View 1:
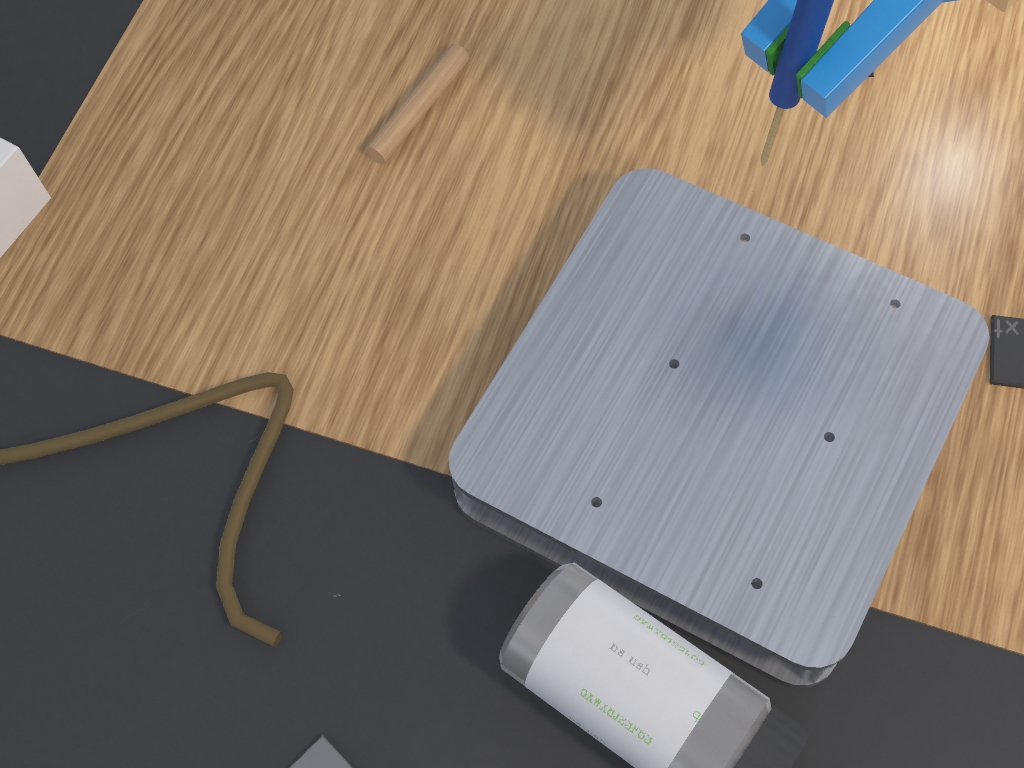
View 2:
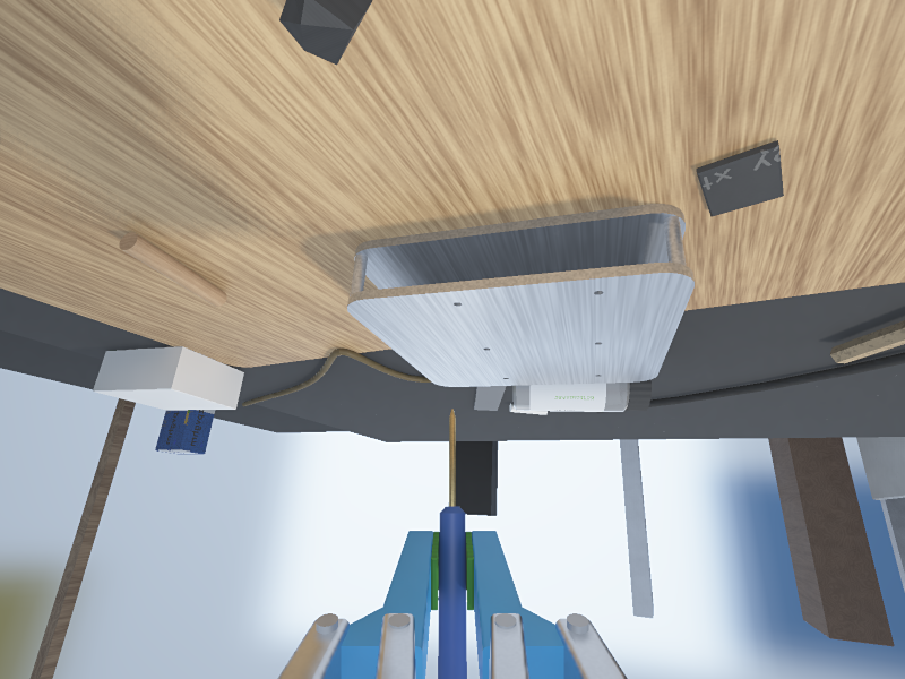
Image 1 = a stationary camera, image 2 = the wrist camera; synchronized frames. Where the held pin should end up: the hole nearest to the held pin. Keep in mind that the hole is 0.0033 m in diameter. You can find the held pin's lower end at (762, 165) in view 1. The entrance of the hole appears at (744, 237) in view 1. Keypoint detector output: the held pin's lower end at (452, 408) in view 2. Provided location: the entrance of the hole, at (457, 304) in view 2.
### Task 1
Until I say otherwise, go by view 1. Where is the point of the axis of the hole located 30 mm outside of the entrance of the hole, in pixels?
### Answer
(757, 185)

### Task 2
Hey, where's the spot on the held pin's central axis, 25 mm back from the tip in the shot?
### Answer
(778, 116)

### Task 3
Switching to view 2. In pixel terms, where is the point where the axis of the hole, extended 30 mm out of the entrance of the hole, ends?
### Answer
(453, 379)

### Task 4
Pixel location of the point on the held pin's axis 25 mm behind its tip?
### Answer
(452, 482)

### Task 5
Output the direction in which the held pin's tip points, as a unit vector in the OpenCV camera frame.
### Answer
[0.00, -0.93, 0.36]

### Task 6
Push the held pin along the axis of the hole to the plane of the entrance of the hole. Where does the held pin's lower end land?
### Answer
(457, 304)

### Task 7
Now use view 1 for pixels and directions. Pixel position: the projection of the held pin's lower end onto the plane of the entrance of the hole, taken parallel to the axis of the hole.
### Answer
(744, 238)

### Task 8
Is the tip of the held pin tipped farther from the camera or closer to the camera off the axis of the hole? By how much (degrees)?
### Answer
1° farther
